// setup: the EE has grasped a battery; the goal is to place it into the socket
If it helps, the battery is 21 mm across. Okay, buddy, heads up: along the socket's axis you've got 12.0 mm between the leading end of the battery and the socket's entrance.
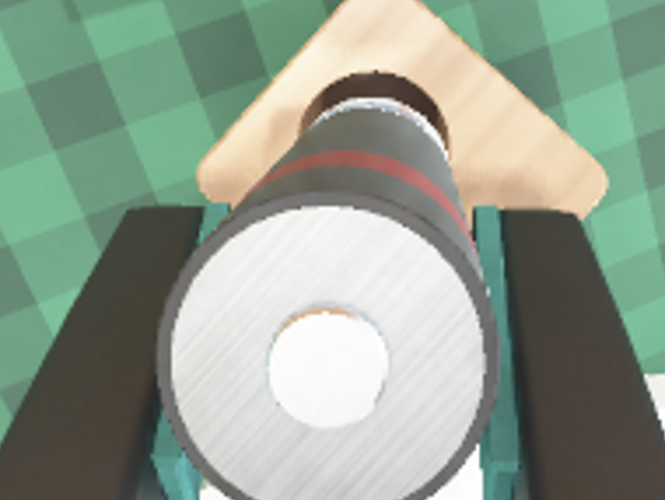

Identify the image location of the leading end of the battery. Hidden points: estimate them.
(371, 174)
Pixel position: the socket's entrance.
(373, 147)
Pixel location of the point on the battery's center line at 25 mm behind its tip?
(362, 212)
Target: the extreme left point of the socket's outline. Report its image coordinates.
(296, 147)
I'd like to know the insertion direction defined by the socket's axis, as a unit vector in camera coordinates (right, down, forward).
[0.00, -0.04, 1.00]
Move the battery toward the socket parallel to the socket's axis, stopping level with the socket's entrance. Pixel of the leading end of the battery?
(373, 160)
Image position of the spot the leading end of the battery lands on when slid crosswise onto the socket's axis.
(370, 160)
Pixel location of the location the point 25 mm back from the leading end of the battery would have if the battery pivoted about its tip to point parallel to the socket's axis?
(364, 215)
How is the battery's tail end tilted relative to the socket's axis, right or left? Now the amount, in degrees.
0°
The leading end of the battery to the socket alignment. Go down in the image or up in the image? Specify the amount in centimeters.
0.19 cm up
